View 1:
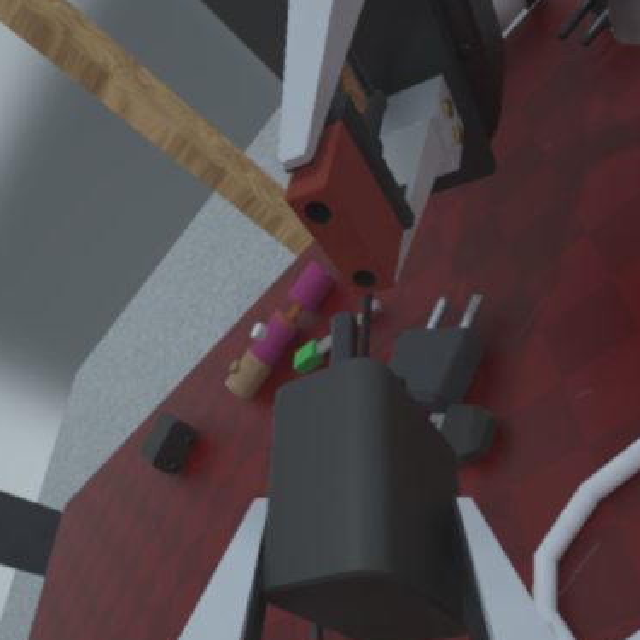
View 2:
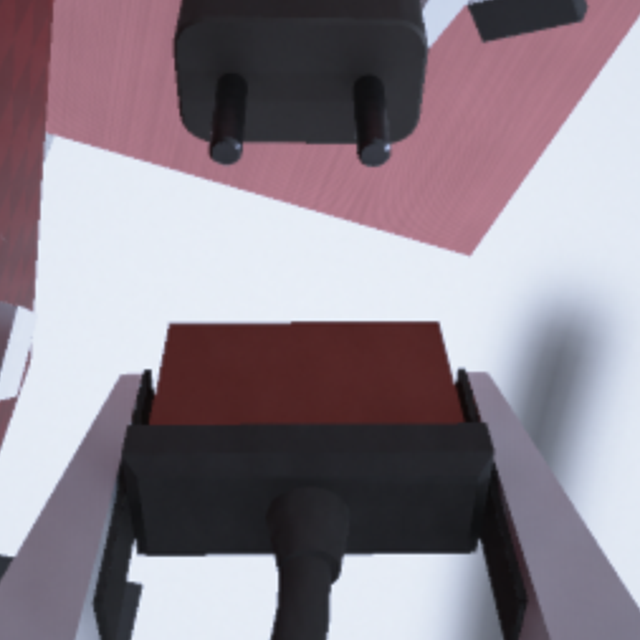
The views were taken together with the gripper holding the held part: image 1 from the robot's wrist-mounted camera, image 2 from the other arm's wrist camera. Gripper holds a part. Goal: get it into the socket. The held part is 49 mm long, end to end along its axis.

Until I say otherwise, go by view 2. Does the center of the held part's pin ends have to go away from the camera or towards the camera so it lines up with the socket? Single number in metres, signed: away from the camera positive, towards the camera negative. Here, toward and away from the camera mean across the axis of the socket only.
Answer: +0.0114
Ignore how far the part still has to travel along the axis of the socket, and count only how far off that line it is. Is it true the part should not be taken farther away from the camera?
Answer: No
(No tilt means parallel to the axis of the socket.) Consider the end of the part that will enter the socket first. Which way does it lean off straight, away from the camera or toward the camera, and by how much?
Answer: Away from the camera, 11°
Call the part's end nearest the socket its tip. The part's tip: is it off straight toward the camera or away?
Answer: Away, by 11°.
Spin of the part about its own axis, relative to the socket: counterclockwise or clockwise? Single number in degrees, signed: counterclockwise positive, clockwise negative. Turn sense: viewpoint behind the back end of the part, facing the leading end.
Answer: +1
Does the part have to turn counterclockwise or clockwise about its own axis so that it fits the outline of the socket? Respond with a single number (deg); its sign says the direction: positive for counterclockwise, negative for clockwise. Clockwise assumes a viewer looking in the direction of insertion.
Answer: -1
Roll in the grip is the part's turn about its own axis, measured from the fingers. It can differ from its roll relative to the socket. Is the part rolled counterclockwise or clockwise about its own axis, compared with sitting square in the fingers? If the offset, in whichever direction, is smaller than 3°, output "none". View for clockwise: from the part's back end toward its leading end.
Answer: counterclockwise
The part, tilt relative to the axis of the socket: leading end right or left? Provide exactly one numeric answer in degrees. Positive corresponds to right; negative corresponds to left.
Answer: -1
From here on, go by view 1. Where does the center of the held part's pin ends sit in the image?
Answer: (371, 351)
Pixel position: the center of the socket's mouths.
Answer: (342, 248)
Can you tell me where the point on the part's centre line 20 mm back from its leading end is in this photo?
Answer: (373, 445)
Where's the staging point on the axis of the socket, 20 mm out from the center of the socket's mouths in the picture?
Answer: (325, 327)
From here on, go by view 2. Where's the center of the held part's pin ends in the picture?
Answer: (299, 154)
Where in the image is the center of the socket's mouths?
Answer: (303, 356)
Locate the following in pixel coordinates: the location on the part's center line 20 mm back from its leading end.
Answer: (300, 72)
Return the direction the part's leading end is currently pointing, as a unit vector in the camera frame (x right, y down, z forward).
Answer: [0.00, 0.74, -0.67]
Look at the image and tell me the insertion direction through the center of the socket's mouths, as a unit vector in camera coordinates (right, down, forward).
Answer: [0.01, 0.60, -0.80]
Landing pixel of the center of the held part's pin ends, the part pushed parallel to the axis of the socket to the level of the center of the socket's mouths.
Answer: (302, 265)
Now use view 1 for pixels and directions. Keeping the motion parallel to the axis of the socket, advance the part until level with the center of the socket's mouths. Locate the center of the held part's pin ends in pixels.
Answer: (392, 234)
